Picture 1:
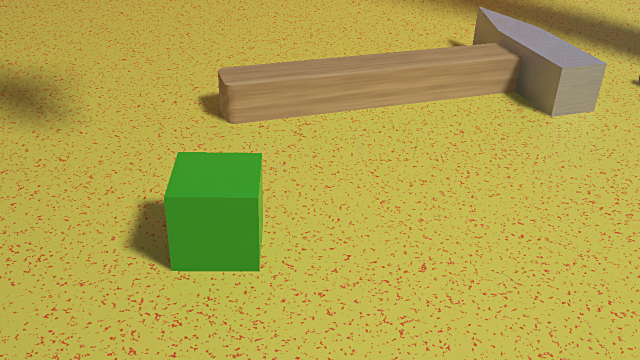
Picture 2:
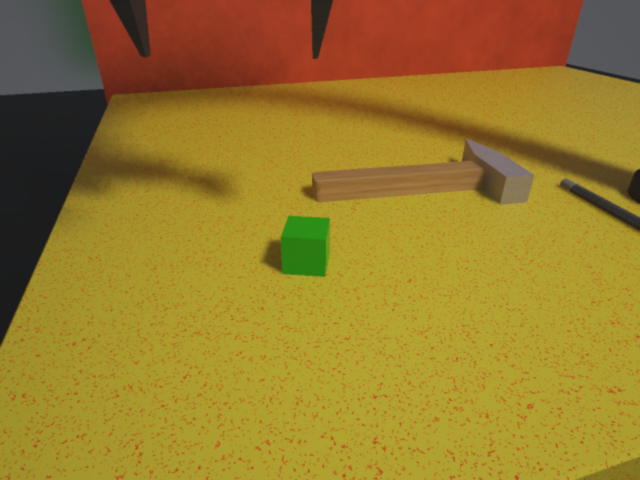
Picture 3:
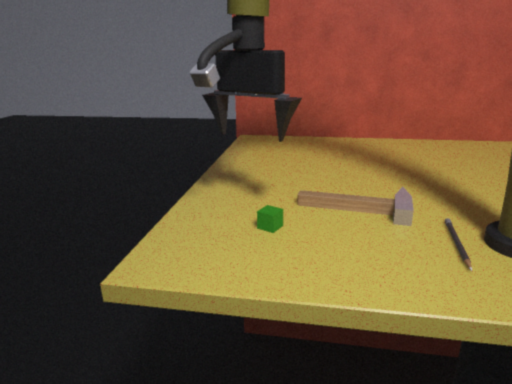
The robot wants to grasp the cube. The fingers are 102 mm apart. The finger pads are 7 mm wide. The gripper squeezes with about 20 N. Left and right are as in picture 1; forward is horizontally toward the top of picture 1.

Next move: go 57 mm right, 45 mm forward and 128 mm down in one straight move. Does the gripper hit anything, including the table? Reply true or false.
false
